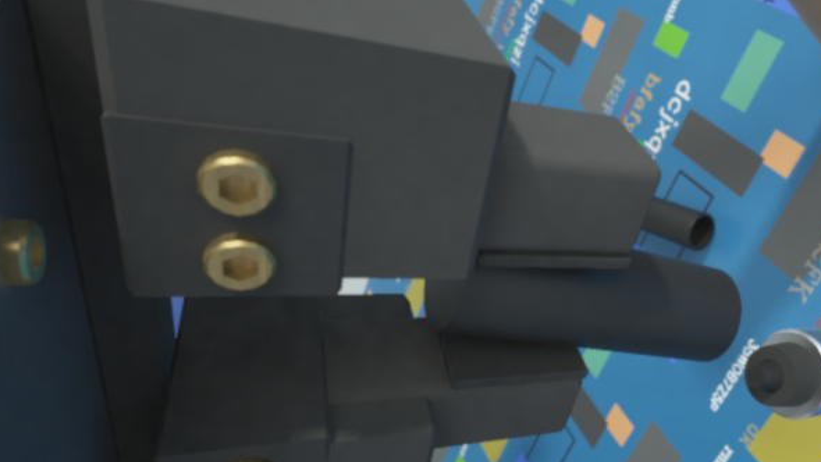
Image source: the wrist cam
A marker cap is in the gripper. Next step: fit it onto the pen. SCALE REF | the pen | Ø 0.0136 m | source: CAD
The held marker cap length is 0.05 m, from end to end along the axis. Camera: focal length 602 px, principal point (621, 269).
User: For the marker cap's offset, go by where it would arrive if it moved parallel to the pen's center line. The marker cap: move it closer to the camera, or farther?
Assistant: Closer

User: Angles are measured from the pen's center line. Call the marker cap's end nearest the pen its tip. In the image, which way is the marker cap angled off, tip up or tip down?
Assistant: Tip down

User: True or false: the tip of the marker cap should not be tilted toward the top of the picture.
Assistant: False

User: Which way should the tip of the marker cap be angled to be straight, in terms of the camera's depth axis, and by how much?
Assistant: Away from the camera, 7°

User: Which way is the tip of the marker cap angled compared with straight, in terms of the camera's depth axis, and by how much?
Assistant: Toward the camera, 7°

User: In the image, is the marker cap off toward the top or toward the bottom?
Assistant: Top
